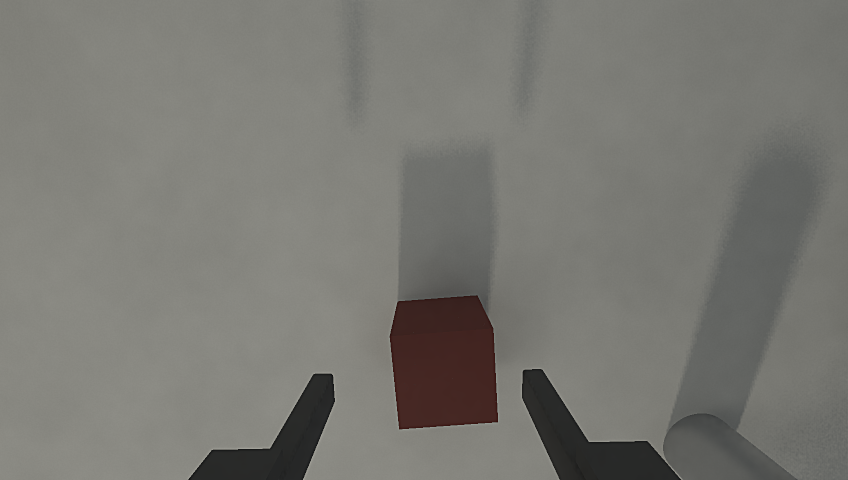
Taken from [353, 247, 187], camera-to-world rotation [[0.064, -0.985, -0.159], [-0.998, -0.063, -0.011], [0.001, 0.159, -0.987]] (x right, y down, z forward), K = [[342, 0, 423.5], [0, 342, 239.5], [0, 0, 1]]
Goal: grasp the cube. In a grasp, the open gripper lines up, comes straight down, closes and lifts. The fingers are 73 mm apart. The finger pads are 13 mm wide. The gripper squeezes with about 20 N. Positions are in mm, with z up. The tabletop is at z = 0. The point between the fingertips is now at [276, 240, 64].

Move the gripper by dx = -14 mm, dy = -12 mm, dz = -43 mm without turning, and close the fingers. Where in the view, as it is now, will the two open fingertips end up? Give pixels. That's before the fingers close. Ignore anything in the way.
[377, 364] and [517, 361]

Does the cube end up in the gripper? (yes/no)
yes
